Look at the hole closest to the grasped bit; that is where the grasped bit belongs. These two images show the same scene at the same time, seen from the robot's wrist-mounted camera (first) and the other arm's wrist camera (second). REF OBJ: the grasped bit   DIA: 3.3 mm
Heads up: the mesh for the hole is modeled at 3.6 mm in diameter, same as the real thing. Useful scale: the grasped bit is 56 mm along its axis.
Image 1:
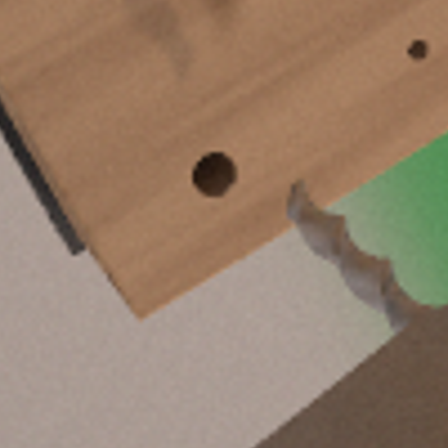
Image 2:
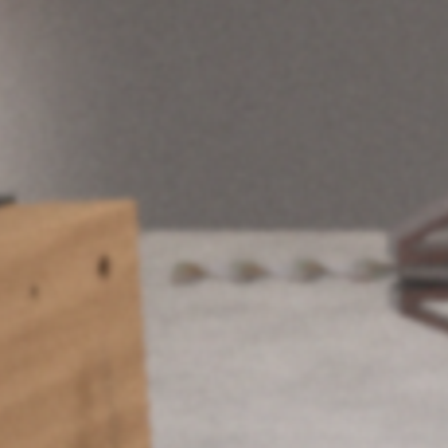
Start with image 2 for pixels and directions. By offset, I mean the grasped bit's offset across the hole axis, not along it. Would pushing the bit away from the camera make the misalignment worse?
No
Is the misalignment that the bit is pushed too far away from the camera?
No
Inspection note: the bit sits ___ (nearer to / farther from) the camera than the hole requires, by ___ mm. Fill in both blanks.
Nearer to, 2.7 mm
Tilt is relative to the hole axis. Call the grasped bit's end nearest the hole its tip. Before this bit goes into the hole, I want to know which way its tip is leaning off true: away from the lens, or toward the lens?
Toward the lens
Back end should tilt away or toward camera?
toward
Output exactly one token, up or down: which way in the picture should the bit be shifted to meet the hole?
up
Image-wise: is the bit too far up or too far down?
Too far down
